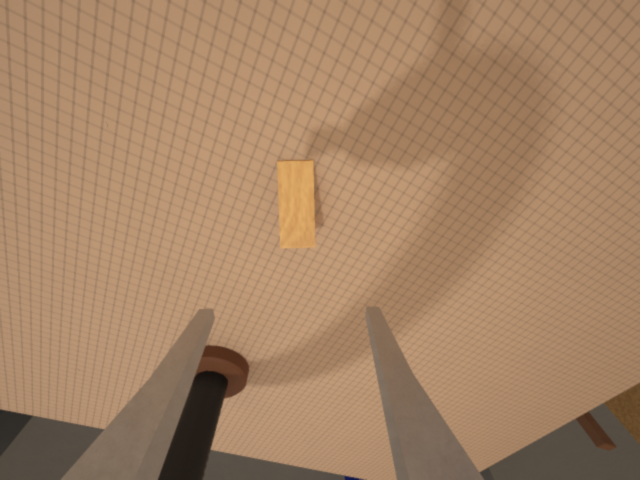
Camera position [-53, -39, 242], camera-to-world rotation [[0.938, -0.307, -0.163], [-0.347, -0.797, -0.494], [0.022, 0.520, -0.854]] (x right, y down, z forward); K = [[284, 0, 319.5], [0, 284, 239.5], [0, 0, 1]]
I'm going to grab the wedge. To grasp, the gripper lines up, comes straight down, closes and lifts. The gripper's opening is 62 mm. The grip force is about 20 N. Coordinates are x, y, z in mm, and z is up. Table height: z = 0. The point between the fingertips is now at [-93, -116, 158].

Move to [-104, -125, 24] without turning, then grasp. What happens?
The fingers miss it, and close on air.

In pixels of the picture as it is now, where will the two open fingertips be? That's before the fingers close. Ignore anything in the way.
[255, 205] and [330, 204]

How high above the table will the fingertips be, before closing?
24 mm

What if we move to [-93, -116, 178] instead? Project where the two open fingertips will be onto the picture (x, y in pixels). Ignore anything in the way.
[196, 355] and [374, 352]

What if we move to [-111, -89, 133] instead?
[162, 241] and [301, 240]

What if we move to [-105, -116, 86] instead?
[230, 233] and [328, 232]

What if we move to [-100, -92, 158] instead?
[161, 274] and [329, 273]

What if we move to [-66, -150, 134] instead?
[306, 309] and [424, 308]

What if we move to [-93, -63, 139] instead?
[154, 179] and [320, 179]

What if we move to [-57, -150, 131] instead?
[323, 300] and [440, 298]

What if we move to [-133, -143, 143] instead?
[183, 345] and [301, 344]
